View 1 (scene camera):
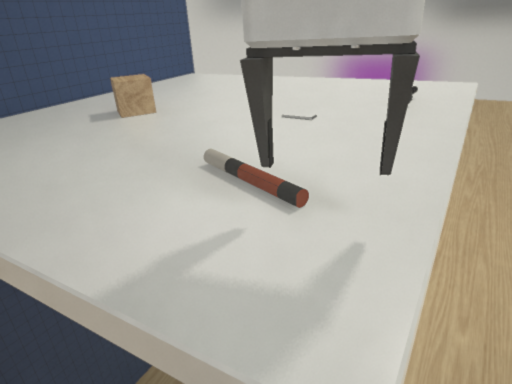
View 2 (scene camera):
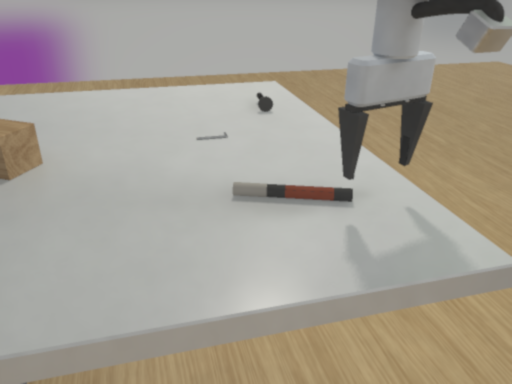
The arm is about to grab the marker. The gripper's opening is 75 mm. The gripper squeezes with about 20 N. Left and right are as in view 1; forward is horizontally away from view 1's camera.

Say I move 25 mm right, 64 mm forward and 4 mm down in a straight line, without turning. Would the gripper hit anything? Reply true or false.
false
